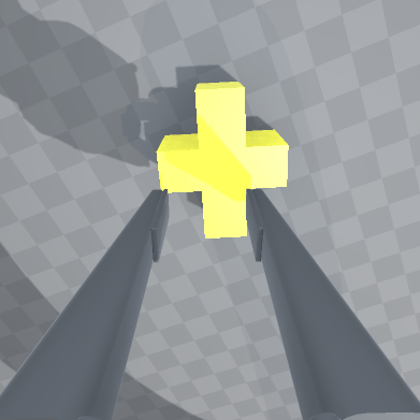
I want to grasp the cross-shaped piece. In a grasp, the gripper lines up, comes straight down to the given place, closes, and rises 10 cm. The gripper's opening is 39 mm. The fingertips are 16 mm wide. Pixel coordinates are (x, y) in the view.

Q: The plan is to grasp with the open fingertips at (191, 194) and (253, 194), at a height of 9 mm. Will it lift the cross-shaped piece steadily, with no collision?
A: Yes
